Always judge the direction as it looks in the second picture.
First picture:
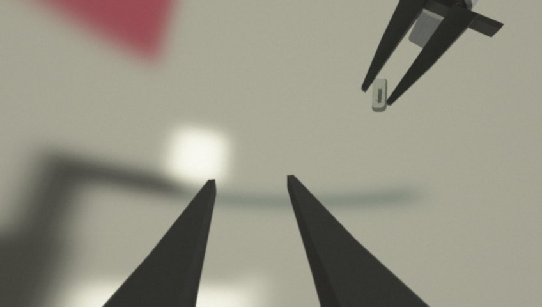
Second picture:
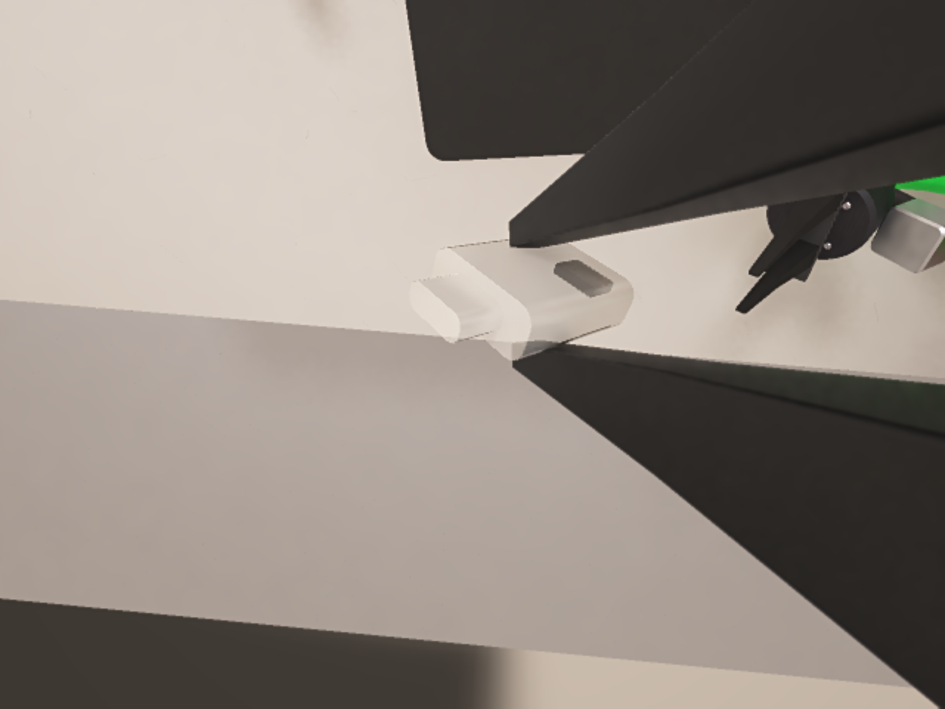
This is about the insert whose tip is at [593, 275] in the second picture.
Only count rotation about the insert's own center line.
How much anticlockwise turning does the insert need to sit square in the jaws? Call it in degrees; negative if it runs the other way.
32
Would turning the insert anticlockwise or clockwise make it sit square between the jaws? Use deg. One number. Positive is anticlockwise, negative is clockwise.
32
